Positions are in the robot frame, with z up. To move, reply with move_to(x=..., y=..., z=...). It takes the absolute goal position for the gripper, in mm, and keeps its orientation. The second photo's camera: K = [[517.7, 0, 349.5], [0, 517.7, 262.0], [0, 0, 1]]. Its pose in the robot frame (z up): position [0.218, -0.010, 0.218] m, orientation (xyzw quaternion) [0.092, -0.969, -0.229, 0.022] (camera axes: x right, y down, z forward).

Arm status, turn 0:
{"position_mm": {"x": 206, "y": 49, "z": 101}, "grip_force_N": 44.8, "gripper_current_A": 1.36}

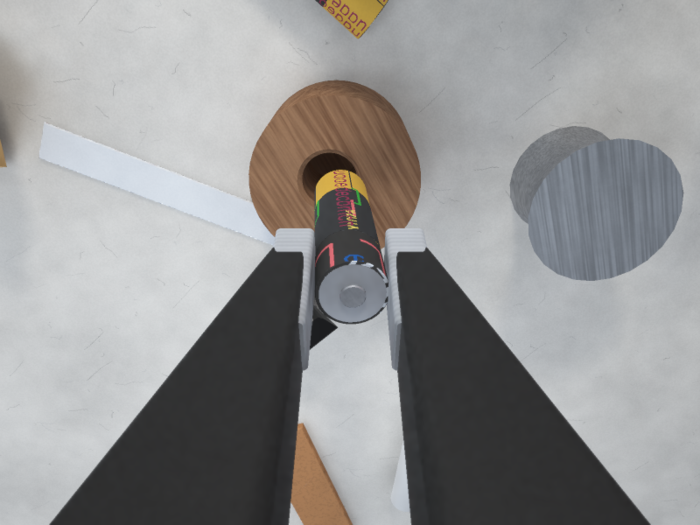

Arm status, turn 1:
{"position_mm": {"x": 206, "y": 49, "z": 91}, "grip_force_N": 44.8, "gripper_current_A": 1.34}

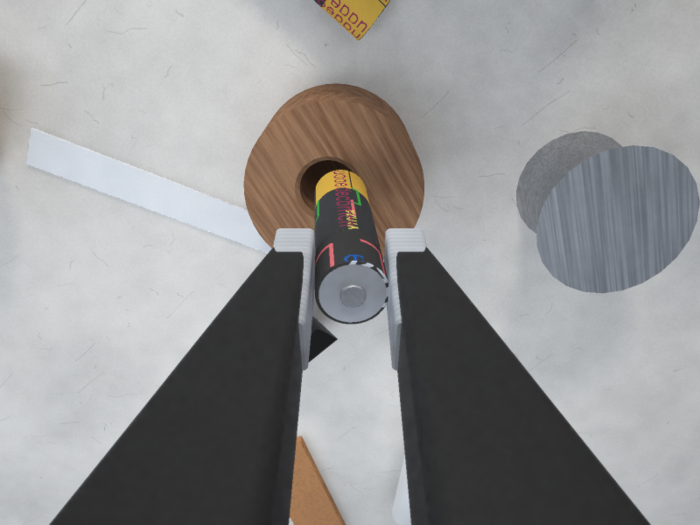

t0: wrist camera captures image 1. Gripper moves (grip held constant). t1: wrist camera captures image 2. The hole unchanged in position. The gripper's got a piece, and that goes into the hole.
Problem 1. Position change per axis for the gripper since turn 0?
{"x": 0, "y": 0, "z": -10}
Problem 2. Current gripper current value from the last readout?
1.34 A
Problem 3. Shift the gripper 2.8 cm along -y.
move_to(x=206, y=21, z=91)
